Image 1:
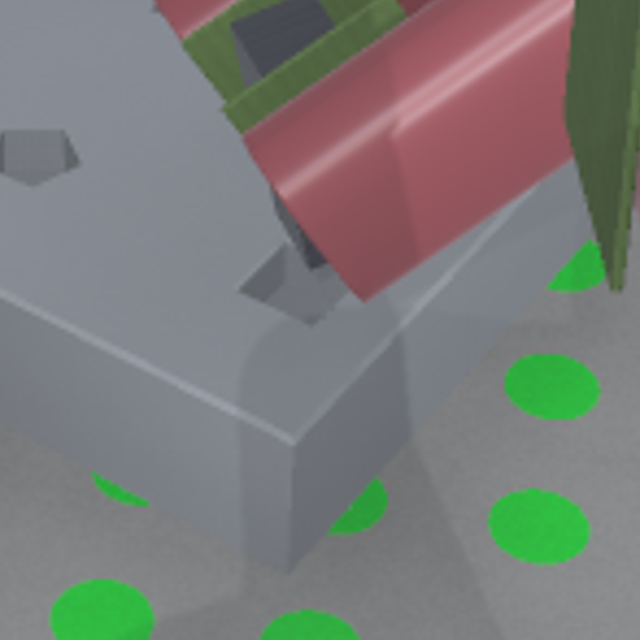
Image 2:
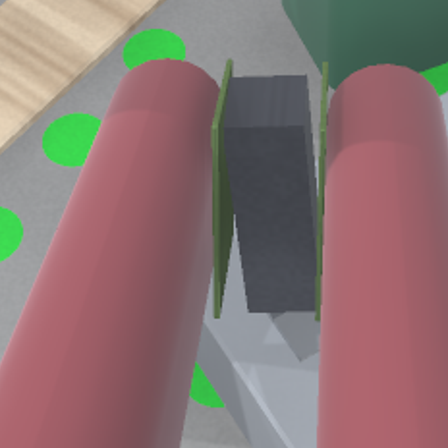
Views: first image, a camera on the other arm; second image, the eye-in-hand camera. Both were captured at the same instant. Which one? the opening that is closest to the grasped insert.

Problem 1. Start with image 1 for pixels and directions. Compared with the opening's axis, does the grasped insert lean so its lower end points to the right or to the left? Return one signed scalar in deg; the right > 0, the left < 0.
10.3

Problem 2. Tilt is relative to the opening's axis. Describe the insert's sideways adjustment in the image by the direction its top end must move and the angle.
Right, 10.3°

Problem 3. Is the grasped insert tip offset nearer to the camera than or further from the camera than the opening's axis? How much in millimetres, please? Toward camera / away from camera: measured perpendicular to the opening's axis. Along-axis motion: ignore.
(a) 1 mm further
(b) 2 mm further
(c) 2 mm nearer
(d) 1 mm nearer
c

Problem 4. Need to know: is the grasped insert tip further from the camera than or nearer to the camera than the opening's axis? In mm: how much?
Nearer, 2 mm

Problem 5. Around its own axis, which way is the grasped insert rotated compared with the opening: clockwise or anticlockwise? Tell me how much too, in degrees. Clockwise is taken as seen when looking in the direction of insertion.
Clockwise, 34.3°

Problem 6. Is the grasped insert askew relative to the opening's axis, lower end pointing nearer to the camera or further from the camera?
Further

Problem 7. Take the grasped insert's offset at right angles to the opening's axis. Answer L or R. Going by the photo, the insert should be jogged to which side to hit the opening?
L

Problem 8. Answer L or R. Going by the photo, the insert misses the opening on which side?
R

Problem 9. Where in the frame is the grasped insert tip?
(331, 225)

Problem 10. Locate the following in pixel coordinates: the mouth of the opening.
(299, 280)

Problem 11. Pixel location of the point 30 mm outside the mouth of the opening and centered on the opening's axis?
(310, 56)

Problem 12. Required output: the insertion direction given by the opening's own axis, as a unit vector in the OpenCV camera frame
[0.01, 0.83, 0.56]

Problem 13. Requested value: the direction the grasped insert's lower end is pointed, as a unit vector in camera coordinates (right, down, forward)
[0.20, 0.72, 0.67]

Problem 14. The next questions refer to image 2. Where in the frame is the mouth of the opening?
(312, 311)

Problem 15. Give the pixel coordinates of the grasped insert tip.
(286, 285)

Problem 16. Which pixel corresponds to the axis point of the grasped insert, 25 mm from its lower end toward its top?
(268, 129)

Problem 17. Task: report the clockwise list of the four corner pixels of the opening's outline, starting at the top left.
(262, 301), (323, 267), (363, 321), (301, 357)

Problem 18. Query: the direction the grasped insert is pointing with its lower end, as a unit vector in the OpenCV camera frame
[0.07, 0.76, 0.64]

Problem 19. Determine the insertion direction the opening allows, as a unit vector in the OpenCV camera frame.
[0.00, 0.59, 0.81]

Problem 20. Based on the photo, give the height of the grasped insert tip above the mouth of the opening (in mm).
10 mm

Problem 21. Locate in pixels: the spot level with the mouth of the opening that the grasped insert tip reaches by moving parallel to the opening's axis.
(287, 323)

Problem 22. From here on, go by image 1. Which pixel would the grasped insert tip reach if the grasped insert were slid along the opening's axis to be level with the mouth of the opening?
(327, 296)

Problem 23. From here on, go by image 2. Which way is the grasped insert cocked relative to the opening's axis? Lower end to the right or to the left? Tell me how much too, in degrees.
Right, 4.1°

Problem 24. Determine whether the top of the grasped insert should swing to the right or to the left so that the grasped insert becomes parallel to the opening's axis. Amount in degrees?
Right, 4.1°
